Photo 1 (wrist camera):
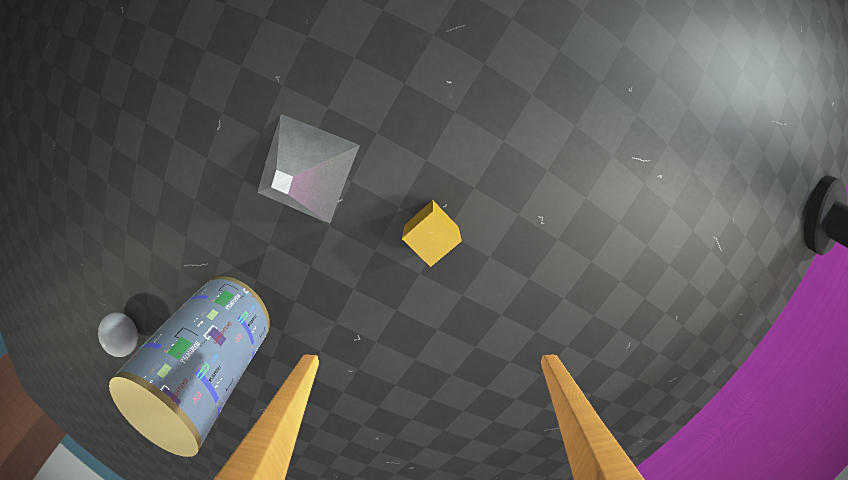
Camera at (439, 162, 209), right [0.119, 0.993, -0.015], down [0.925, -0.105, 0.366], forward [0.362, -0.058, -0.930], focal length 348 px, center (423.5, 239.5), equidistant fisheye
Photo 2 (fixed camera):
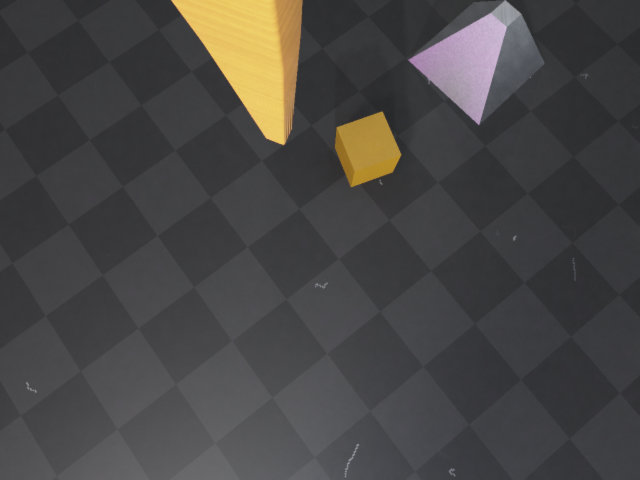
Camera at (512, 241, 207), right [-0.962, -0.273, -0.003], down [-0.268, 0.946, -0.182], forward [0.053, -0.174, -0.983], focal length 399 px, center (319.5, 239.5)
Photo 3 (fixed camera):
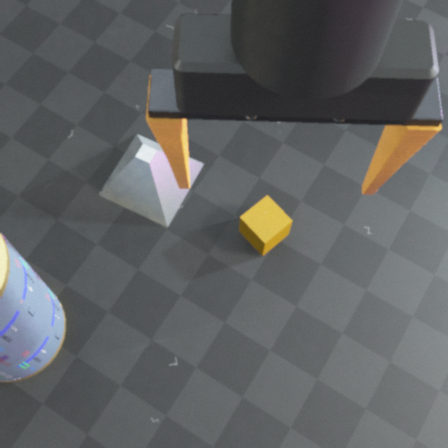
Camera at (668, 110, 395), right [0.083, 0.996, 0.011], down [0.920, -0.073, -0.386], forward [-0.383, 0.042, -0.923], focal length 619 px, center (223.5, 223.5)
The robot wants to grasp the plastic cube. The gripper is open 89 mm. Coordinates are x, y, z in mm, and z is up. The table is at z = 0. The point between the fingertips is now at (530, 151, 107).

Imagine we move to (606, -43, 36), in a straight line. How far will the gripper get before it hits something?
About 90 mm

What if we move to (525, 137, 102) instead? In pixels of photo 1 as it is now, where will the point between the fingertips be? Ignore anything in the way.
(392, 346)

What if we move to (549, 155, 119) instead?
(444, 417)

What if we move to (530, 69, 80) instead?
(266, 331)

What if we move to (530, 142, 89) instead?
(408, 336)

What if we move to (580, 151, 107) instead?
(441, 438)

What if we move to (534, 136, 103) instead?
(392, 365)

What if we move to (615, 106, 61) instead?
(374, 415)

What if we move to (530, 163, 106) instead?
(458, 358)
